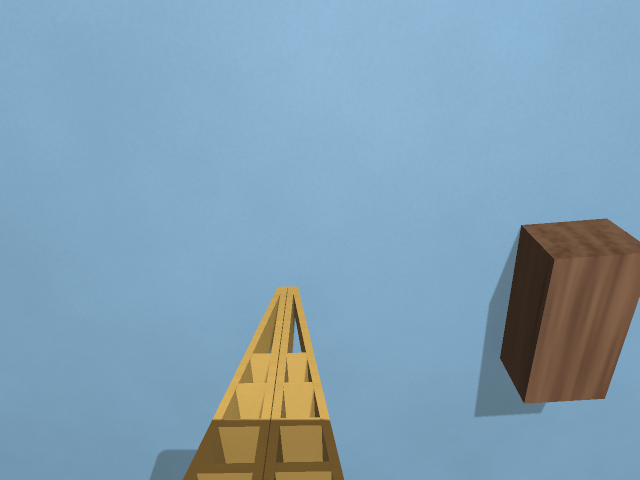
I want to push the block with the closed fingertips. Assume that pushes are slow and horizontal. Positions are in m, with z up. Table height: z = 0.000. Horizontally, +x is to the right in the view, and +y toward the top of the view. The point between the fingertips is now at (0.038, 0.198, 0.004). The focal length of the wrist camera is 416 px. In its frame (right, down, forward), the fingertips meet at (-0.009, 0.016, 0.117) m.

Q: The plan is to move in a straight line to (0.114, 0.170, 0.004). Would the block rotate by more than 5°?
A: Yes
